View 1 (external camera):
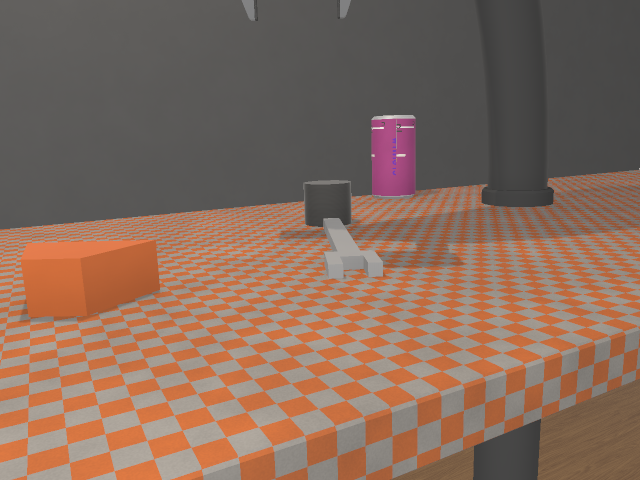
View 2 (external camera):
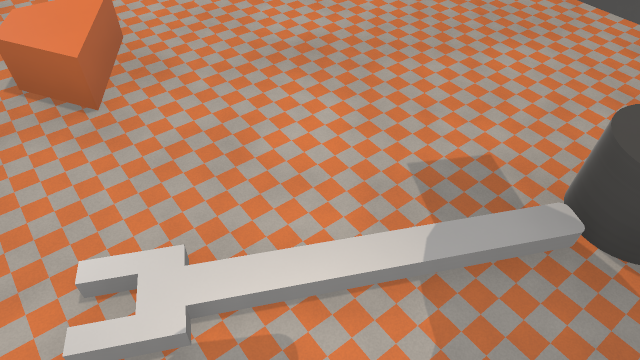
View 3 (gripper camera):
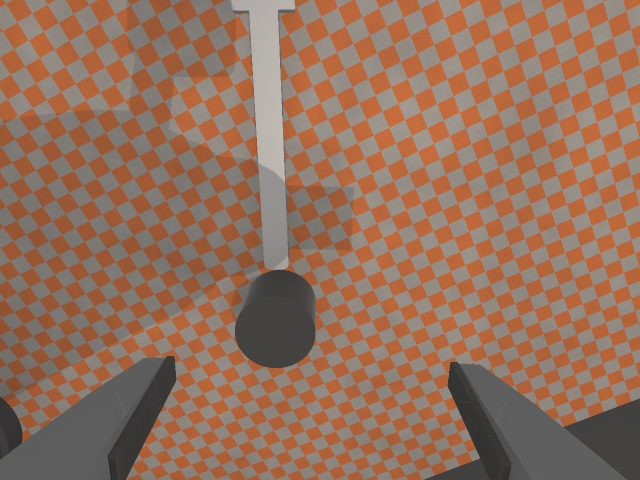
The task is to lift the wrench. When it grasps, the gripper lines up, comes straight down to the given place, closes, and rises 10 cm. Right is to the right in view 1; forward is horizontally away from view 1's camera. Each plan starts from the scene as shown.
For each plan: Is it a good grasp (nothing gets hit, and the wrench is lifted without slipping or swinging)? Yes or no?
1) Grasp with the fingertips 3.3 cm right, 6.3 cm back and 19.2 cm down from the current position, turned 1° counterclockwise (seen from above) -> Yes
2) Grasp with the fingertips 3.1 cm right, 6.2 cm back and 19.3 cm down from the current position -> Yes
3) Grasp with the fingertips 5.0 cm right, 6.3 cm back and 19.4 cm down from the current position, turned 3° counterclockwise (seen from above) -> Yes
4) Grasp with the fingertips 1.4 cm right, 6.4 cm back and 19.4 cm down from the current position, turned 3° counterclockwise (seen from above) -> Yes
